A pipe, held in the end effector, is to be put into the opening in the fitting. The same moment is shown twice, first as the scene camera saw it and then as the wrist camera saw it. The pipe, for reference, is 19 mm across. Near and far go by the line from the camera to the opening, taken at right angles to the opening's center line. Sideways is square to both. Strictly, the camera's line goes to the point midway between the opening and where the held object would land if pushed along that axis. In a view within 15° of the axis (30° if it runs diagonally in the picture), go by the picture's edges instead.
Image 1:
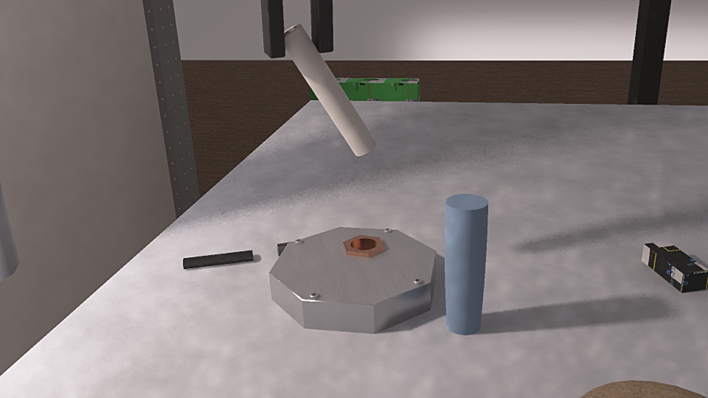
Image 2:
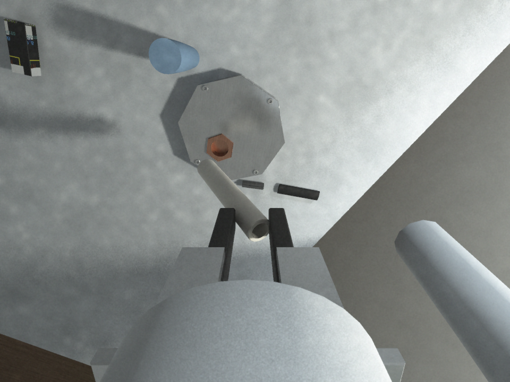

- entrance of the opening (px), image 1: (363, 244)
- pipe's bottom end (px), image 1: (366, 148)
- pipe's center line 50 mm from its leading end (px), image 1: (331, 95)
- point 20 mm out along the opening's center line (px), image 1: (363, 222)
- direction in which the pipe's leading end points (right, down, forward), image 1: [0.52, 0.76, 0.40]
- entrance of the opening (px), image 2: (219, 148)
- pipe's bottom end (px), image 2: (206, 168)
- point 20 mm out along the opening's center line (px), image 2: (217, 153)
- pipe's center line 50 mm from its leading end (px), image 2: (227, 192)
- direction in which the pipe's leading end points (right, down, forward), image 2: [-0.48, -0.47, 0.74]
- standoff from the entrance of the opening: 84.1 mm
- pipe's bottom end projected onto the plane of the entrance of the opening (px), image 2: (217, 144)
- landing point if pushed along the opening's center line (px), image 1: (369, 246)
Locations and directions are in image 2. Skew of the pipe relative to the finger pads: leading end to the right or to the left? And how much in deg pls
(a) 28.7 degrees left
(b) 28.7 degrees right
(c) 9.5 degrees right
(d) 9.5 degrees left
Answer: a
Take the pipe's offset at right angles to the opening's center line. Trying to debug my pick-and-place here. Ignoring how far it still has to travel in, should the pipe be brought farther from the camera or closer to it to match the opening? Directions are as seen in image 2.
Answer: Farther
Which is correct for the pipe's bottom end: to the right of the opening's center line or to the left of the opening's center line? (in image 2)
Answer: left
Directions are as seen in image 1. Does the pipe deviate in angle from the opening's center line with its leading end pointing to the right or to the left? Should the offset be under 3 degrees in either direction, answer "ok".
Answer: right
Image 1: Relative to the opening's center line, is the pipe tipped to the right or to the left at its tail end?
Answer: left
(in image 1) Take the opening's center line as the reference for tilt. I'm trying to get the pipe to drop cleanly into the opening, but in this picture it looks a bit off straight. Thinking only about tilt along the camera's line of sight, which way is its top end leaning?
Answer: Toward the camera
